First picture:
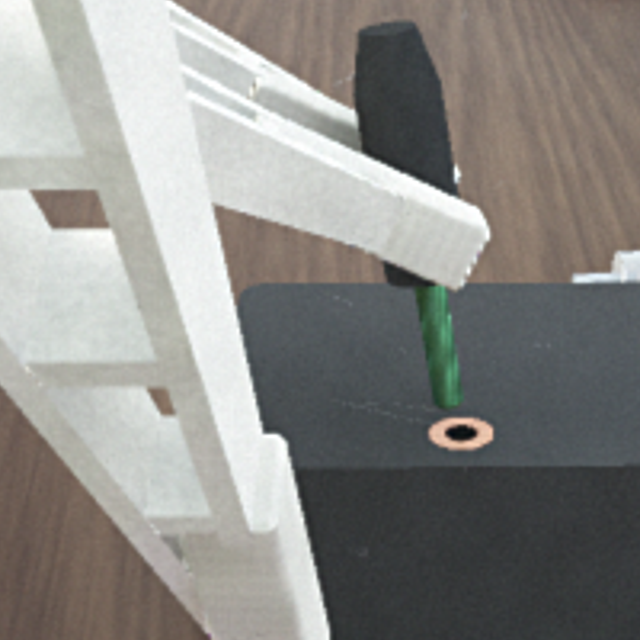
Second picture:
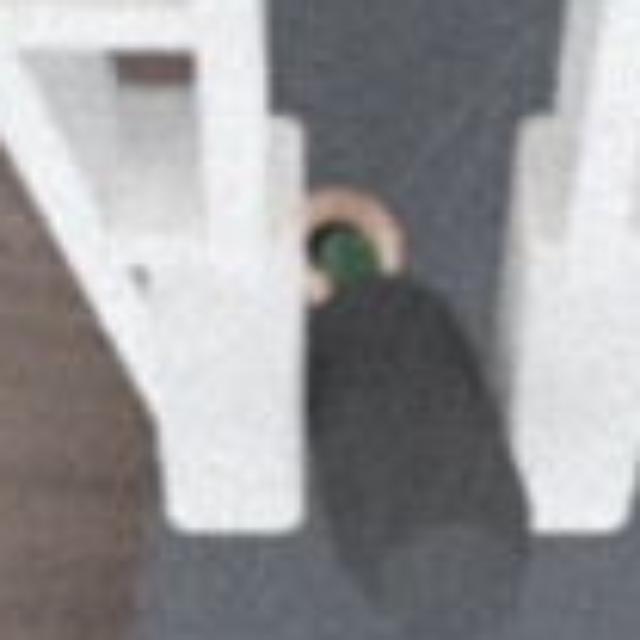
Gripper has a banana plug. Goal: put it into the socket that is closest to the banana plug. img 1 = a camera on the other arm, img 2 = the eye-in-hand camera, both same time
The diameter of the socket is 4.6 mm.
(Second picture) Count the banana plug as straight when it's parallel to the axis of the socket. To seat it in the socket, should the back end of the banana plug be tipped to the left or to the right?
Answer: left
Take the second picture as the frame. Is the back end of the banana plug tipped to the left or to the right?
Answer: right
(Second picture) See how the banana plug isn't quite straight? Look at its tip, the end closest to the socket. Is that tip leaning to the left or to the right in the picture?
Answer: Left
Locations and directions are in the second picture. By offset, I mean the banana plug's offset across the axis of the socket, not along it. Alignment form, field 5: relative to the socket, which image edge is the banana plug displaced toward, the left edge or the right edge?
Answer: Right edge
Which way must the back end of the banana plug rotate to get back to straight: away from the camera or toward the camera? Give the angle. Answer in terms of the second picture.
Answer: Away from the camera, 7°
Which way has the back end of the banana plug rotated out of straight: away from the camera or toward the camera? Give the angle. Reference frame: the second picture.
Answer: Toward the camera, 7°
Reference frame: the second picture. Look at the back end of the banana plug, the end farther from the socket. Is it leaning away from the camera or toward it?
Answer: Toward it
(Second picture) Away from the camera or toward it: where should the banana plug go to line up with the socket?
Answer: Away from it
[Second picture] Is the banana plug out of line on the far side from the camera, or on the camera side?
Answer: On the camera side, 1.4 mm.
